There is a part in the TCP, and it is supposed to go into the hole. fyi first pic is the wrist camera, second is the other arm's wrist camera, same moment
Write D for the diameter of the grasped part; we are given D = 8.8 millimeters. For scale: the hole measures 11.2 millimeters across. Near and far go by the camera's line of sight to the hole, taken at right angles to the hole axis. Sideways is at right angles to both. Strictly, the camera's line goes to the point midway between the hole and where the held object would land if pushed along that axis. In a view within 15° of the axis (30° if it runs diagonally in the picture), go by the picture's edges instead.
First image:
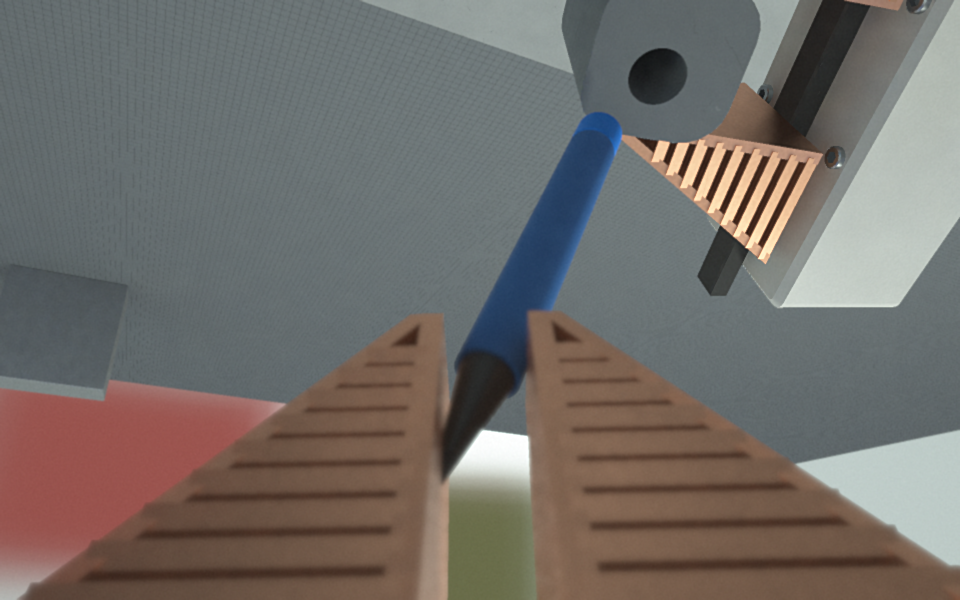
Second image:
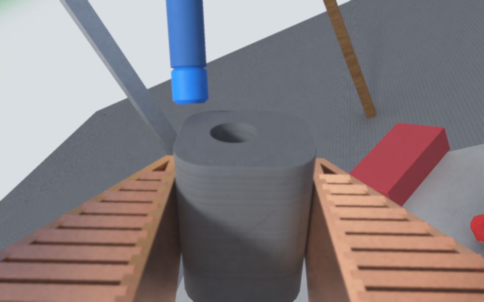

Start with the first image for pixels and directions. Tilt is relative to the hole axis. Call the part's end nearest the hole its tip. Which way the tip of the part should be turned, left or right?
It should be turned to the left.
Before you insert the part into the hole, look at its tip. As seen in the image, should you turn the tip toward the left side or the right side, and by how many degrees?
The left side, 17.3 degrees
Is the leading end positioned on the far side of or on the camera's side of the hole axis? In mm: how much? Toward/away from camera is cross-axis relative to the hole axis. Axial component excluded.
4 mm to the far side
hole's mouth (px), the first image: (657, 77)
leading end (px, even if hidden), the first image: (600, 131)
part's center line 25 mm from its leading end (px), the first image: (570, 194)
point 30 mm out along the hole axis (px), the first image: (694, 152)
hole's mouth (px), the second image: (234, 132)
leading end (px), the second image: (191, 103)
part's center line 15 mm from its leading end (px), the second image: (187, 41)
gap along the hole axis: 4 mm
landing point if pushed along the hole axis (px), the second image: (191, 117)
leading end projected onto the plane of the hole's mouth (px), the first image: (598, 122)
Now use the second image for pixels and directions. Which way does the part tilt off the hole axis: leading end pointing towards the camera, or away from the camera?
towards
